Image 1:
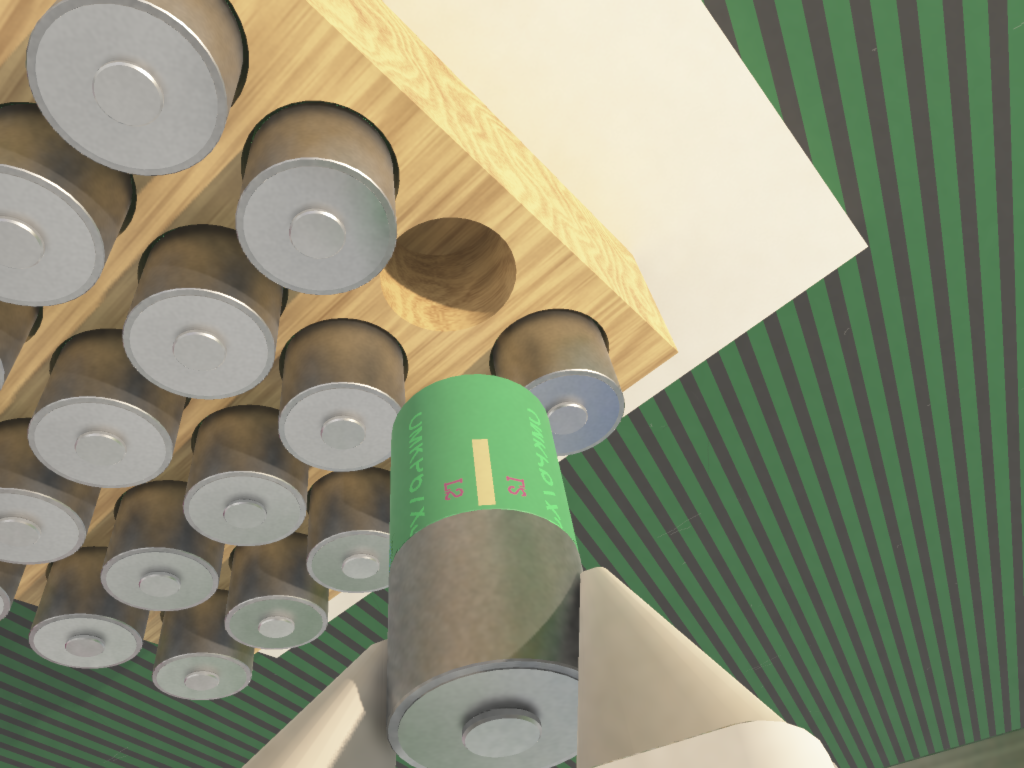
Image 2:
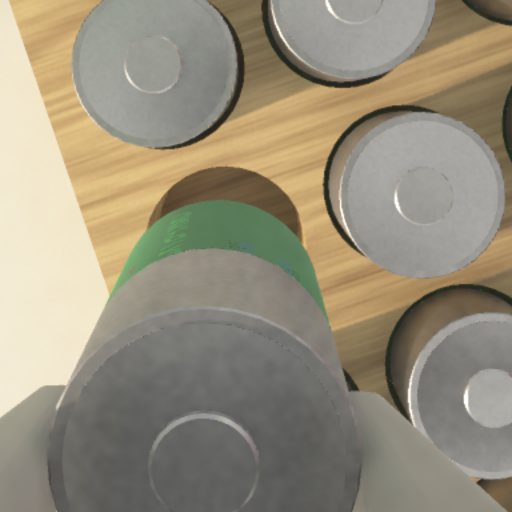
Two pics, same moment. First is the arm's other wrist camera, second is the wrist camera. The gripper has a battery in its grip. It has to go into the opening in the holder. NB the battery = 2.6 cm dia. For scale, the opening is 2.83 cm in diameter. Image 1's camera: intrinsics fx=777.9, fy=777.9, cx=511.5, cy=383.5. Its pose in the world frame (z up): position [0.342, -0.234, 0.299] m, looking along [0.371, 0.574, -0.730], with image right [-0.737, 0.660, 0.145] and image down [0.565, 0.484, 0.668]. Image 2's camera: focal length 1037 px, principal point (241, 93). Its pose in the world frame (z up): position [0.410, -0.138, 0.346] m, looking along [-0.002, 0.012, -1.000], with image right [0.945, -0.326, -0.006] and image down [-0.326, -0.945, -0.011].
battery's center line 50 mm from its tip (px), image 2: (204, 462)
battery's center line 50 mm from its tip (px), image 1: (501, 727)
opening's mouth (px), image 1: (449, 277)
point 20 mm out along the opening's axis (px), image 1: (458, 337)
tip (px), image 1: (471, 435)
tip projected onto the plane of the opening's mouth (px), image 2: (226, 249)
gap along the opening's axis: 45.9 mm
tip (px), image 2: (219, 298)
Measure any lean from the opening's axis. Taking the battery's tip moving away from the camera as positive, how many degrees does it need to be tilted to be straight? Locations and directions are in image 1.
-4°
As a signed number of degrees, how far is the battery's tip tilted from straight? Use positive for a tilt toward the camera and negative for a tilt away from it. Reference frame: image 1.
-4°
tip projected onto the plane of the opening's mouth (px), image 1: (447, 277)
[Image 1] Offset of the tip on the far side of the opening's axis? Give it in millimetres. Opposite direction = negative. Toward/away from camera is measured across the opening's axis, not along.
-0.2
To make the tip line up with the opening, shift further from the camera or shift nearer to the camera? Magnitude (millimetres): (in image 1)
further, 0.2 mm
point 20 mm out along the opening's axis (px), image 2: (222, 265)
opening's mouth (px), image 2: (225, 247)
